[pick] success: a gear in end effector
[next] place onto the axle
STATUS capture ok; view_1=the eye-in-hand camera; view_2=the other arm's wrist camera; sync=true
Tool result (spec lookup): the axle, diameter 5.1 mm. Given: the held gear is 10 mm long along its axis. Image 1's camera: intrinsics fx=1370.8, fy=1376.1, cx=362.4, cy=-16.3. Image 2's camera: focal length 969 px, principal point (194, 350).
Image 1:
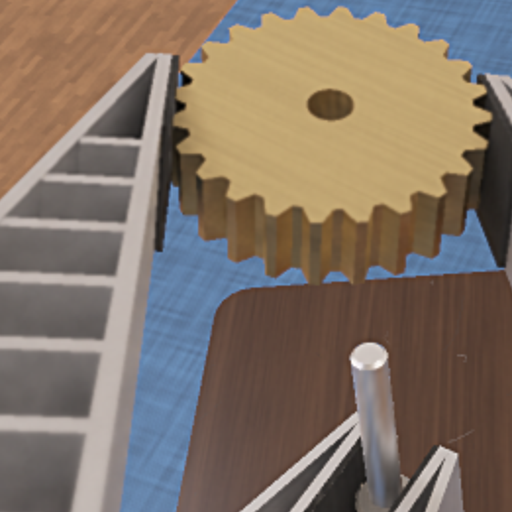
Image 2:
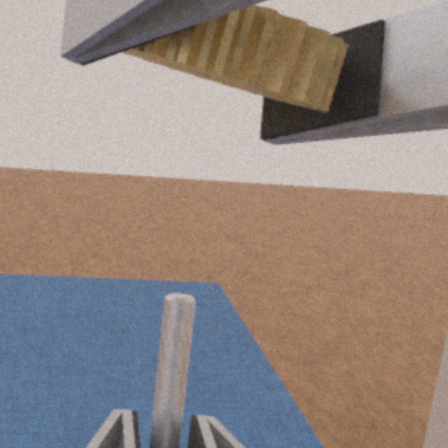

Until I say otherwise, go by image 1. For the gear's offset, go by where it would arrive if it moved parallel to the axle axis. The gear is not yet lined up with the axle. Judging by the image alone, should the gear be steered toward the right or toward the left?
Toward the right
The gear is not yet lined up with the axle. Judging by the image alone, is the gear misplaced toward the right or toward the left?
Toward the left
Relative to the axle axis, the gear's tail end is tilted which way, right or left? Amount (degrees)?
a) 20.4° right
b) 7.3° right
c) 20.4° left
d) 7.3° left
b
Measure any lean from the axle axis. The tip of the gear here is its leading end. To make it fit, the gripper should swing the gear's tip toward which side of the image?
Right
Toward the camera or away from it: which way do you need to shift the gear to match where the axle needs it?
Away
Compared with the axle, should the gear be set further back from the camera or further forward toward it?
Further back
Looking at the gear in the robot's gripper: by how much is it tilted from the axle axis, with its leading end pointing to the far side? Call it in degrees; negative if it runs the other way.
7.0
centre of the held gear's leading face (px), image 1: (328, 165)
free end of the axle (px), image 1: (368, 353)
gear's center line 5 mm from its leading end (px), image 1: (329, 135)
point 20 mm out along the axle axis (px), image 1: (354, 241)
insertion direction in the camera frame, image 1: [0.09, 0.86, 0.50]
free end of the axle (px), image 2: (180, 295)
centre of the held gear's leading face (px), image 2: (207, 75)
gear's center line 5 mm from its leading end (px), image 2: (216, 42)
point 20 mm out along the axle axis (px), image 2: (193, 172)
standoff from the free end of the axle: 34.9 mm
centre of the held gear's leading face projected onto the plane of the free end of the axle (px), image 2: (182, 300)
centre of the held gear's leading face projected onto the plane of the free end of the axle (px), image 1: (355, 370)
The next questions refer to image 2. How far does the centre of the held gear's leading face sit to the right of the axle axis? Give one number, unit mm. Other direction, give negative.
0.4
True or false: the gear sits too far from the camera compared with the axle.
False
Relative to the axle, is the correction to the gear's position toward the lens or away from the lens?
Away from the lens
